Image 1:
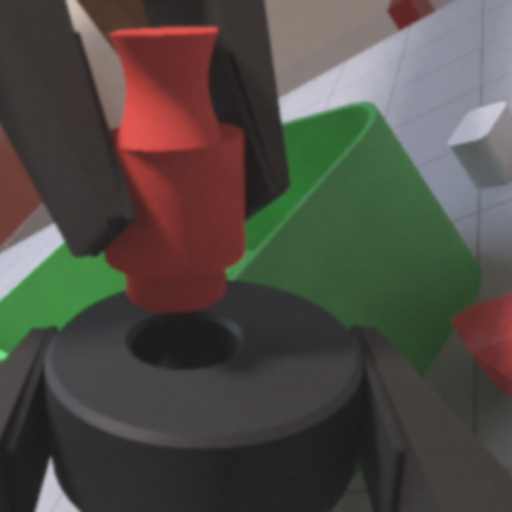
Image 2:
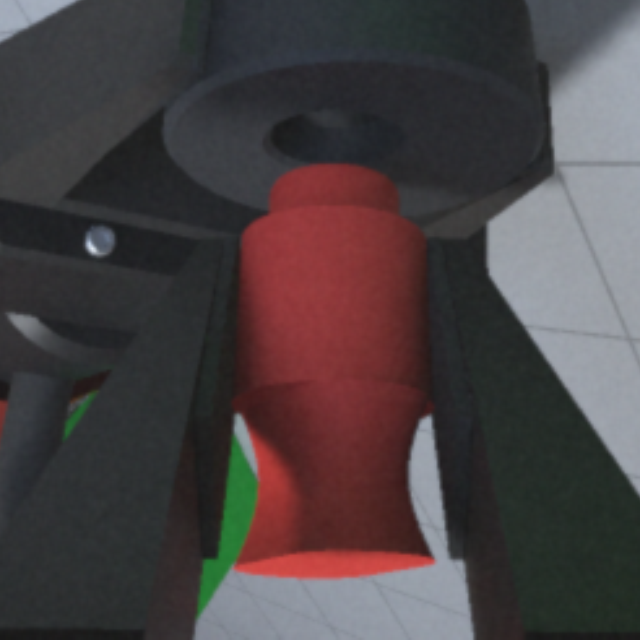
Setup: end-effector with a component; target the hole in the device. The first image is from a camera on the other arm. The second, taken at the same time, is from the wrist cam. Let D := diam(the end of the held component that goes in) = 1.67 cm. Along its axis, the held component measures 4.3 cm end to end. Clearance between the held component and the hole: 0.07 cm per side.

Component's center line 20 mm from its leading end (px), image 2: [332, 347]
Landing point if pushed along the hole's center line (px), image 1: [177, 332]

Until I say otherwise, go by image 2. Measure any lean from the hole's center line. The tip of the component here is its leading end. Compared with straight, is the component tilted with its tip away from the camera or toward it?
It's tilted with its tip away from the camera.

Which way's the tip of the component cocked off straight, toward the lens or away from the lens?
Away
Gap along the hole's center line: 8 mm
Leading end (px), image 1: [176, 291]
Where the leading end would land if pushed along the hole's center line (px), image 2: [334, 137]
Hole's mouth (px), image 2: [336, 144]
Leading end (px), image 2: [334, 191]

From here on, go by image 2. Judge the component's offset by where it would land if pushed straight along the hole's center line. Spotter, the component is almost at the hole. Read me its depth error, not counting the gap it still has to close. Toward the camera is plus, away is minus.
+2 mm
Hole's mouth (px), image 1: [184, 337]
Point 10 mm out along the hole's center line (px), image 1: [184, 283]
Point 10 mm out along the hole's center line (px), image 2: [336, 214]

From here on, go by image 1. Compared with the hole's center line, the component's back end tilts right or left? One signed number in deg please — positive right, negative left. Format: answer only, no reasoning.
-1
